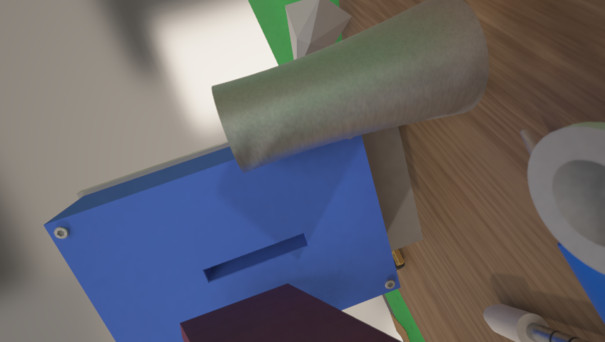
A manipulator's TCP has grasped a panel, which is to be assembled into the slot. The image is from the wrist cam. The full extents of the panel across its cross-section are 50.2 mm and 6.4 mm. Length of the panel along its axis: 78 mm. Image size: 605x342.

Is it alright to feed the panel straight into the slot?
Not yet. Swing the panel's rear end 21° left and 18° farther from the camera, pivoting on its tip. Roll it 14° counterclockwise, as seen from its rear end. Shift the panel 8.4 mm right and 14.9 mm closer to the camera. Then push it straight in.
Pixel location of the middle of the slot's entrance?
(256, 257)
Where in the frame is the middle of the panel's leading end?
(239, 308)
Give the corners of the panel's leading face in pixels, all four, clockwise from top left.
(179, 322), (287, 283), (289, 296), (182, 338)
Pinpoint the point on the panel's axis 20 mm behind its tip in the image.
(256, 323)
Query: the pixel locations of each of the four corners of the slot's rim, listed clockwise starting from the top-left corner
(203, 270), (304, 233), (308, 245), (209, 282)
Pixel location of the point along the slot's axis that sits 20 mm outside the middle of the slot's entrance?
(258, 281)
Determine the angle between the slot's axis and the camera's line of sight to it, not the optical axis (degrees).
30
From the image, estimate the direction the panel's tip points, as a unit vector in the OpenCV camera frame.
[-0.50, 0.05, 0.86]
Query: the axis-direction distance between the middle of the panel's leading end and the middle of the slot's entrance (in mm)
16.9
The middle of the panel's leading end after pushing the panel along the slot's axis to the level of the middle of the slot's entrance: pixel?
(239, 285)
